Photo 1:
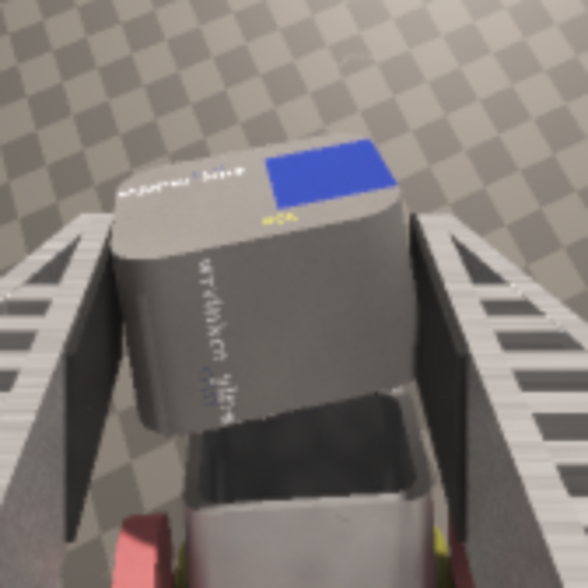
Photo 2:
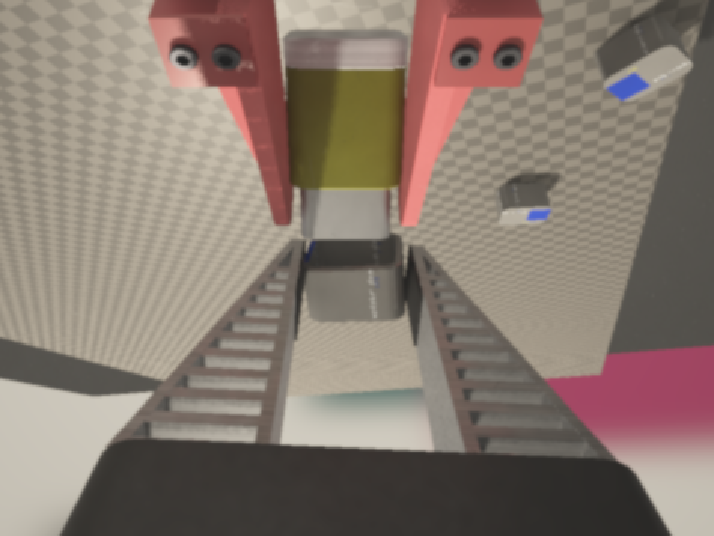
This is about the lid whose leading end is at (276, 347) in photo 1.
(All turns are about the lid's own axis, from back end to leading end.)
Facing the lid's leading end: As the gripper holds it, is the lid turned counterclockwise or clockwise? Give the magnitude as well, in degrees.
Clockwise, 6°

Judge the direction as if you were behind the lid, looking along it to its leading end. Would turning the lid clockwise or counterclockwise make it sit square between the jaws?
Clockwise

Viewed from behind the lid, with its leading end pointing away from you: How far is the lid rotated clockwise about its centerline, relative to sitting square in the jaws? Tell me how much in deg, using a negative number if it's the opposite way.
-6

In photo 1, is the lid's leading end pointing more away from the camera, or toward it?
Away
